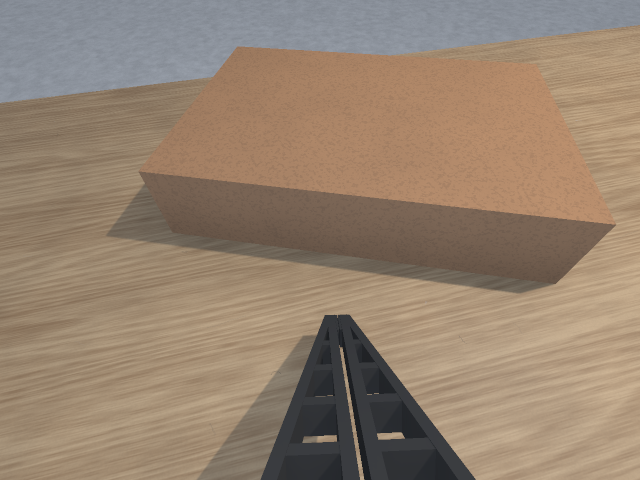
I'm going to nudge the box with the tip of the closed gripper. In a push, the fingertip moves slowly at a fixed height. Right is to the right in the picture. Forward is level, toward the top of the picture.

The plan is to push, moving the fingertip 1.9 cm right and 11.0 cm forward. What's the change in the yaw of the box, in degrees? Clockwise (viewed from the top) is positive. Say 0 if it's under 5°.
0
